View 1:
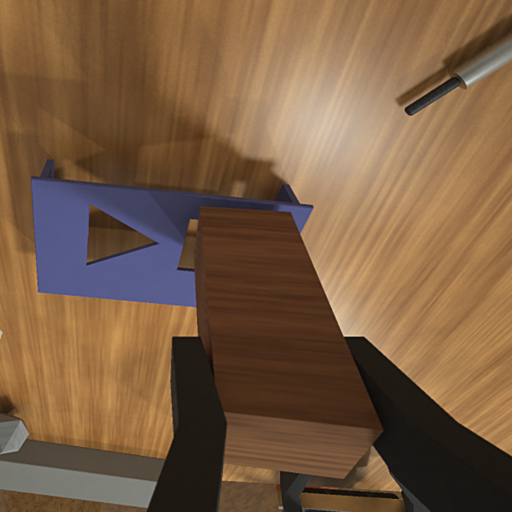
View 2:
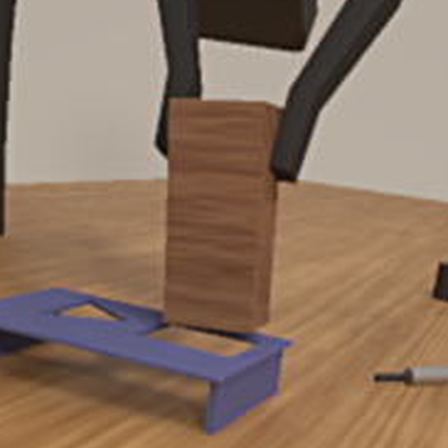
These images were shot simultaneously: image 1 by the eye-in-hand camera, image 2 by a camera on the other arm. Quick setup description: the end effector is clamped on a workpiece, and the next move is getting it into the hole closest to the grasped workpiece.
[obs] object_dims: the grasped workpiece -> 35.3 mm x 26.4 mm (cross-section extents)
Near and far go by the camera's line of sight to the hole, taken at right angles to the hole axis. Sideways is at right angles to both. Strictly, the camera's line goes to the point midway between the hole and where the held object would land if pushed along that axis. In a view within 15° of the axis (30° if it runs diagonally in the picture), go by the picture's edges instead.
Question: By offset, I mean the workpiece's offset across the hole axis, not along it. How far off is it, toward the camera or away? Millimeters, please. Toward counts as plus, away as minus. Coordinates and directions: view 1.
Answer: +11.3 mm
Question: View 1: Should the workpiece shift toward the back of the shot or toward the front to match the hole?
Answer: Toward the back
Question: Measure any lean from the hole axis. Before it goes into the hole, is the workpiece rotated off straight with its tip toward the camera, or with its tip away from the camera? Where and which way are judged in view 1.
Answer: It's rotated with its tip away from the camera.
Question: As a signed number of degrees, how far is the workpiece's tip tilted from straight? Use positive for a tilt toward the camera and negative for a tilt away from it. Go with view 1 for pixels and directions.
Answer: -3°
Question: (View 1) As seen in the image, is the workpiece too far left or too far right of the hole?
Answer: Too far right
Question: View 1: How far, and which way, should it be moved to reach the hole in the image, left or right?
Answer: 6.7 mm left
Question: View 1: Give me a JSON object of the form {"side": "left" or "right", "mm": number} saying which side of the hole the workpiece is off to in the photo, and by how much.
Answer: {"side": "right", "mm": 6.7}
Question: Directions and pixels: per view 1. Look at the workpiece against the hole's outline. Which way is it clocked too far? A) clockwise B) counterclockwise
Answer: B
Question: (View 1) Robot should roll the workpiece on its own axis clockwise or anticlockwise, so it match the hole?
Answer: clockwise
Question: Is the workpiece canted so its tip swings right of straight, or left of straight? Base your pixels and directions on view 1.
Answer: Right
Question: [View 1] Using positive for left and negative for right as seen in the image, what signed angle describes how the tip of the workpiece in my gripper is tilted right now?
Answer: -4°
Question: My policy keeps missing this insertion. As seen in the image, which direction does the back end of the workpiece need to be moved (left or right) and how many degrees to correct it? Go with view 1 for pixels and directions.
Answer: Right, 4 degrees
